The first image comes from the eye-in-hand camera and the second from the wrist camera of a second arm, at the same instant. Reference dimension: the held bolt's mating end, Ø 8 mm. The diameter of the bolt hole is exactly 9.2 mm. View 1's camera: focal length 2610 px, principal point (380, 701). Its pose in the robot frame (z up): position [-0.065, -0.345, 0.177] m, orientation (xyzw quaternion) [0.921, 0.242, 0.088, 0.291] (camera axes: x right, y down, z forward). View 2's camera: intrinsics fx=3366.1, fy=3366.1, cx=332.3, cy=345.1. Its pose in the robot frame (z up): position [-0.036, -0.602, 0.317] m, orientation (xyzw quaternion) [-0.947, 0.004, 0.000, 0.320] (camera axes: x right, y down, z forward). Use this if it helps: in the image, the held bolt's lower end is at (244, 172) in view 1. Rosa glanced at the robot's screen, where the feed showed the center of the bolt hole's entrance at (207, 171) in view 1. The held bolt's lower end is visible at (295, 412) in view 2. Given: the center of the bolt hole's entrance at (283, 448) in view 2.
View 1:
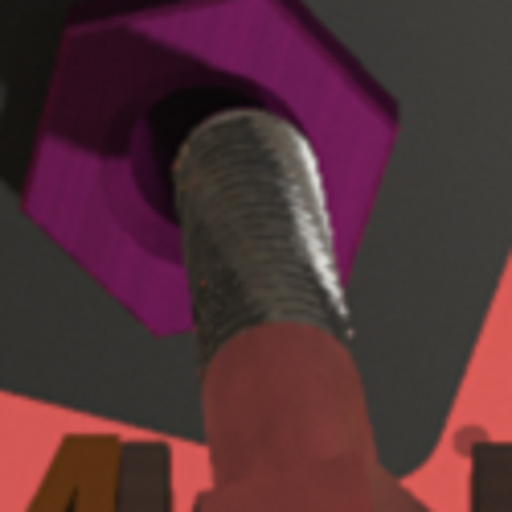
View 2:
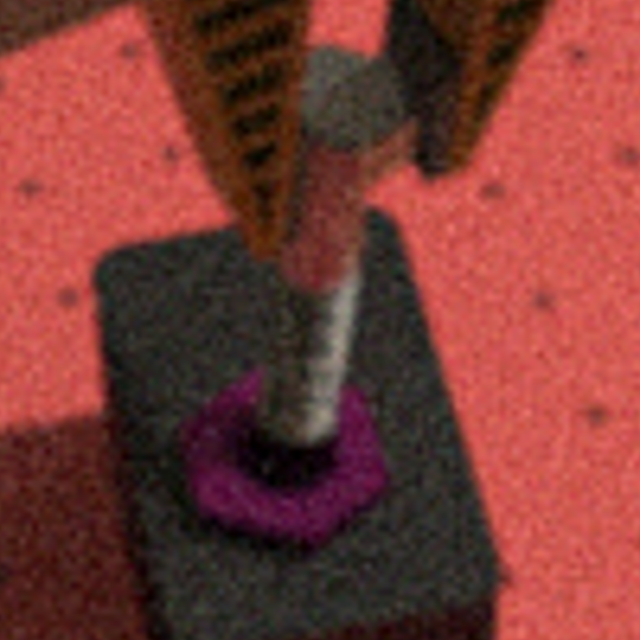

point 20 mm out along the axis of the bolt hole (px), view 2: (280, 328)
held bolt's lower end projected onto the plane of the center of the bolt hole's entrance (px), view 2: (295, 430)
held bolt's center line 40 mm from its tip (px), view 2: (333, 149)
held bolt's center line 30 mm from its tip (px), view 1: (291, 455)
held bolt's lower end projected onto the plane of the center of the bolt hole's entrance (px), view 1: (245, 149)
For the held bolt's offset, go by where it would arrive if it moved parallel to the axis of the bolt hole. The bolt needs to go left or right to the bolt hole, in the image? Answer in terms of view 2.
Left
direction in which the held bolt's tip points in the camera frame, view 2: [-0.10, 0.62, 0.78]
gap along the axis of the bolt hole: 3.1 mm
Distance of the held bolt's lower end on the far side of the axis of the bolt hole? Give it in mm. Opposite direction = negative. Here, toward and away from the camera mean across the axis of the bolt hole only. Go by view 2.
2.2
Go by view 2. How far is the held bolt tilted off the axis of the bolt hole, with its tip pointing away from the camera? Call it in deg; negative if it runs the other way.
-1
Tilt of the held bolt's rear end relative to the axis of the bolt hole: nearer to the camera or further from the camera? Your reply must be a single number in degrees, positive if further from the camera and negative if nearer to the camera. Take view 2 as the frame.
1
